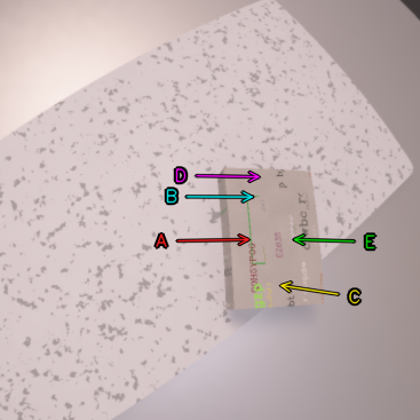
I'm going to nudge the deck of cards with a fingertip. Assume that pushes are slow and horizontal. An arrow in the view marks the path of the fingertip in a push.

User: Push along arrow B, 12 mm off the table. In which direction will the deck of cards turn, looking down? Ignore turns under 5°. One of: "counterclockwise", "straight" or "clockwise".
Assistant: clockwise
